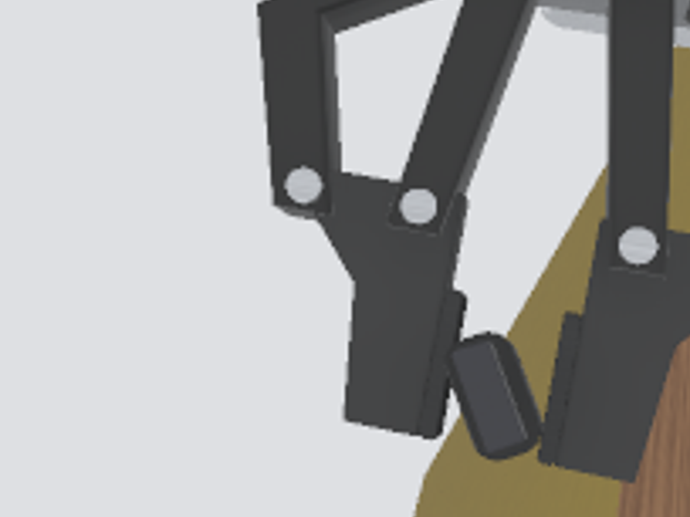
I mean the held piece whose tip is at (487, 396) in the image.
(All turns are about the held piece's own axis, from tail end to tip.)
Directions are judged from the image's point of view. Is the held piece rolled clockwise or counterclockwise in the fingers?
counterclockwise
